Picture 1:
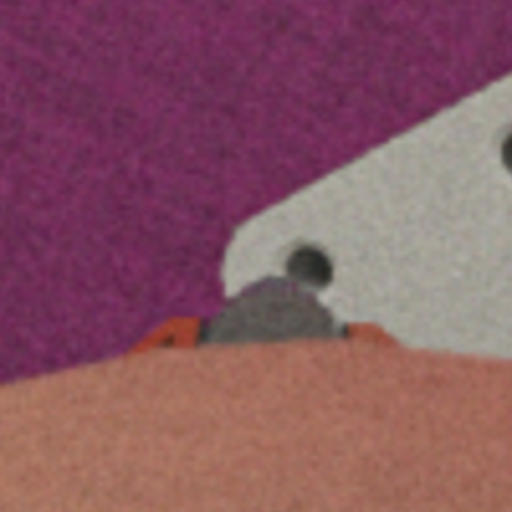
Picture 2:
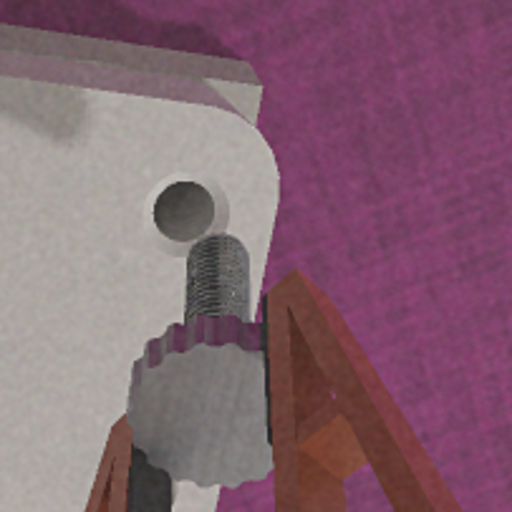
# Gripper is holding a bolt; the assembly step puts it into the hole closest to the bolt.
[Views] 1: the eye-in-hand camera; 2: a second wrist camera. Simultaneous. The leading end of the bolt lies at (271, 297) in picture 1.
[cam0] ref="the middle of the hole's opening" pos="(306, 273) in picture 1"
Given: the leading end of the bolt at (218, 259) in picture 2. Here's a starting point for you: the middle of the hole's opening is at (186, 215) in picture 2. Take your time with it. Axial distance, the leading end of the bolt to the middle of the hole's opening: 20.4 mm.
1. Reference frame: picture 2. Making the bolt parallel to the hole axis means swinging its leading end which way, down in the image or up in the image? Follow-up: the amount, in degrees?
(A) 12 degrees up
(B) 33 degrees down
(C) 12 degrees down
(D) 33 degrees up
C
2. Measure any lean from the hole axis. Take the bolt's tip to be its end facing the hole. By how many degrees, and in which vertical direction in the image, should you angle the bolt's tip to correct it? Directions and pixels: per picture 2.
12° down
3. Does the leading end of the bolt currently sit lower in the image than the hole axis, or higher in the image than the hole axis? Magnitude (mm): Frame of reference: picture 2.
Higher, 0.2 mm
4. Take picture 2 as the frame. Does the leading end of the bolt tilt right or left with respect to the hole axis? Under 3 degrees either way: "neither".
Right
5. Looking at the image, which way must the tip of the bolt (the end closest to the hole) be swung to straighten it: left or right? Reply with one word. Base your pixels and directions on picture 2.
left
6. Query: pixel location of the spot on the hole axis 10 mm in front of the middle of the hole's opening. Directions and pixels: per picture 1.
(291, 285)
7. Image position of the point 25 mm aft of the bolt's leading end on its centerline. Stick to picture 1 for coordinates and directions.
(273, 340)
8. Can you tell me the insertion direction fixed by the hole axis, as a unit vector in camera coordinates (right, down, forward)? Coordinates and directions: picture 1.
[0.28, -0.26, 0.92]
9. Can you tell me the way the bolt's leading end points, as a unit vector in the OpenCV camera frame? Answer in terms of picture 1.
[0.00, -0.29, 0.96]
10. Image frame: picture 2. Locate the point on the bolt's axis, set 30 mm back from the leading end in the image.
(217, 399)
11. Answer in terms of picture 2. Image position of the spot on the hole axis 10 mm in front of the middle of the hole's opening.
(199, 236)
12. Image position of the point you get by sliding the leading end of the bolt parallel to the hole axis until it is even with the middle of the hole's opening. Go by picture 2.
(188, 213)
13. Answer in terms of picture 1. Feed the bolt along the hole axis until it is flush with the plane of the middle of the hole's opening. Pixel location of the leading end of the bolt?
(303, 272)
